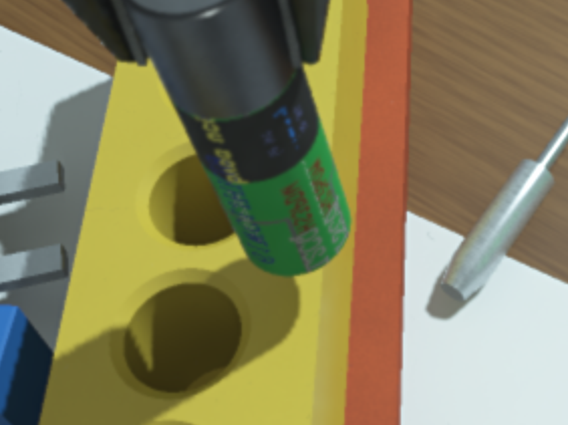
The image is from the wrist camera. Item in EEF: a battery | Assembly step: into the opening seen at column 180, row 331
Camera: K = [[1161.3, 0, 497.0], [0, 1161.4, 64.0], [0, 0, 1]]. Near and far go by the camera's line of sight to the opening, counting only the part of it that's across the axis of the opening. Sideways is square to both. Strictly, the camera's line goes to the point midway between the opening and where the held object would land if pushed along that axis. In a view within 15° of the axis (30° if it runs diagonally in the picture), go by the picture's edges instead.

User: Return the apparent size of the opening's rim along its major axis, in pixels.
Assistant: 125 px

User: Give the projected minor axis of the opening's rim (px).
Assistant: 104 px

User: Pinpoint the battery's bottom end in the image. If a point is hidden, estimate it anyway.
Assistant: (296, 227)

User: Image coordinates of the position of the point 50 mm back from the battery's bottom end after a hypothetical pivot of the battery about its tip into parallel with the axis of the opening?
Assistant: (242, 41)

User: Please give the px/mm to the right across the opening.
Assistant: 6.2

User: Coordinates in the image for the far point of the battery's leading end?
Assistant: (277, 185)

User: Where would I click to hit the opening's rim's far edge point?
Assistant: (163, 283)

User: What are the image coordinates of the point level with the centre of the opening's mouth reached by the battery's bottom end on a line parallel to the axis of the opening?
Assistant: (308, 268)

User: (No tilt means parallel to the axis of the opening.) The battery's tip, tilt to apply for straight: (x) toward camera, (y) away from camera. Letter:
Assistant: y

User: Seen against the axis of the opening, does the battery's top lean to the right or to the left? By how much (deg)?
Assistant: Left, 3°

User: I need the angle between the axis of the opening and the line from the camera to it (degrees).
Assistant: 28°

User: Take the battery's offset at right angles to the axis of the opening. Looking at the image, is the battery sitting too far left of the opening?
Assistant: No

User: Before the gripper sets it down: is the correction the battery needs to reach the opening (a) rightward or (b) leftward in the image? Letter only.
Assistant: b

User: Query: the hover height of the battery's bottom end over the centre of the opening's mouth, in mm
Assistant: 14.7 mm

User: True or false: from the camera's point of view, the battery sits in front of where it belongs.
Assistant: False

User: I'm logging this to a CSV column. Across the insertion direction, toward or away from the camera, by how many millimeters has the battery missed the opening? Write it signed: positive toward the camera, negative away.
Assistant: -1.3

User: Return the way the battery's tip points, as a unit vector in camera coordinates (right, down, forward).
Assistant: [0.06, 0.61, 0.79]

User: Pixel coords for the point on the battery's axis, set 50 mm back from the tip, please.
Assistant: (220, 38)
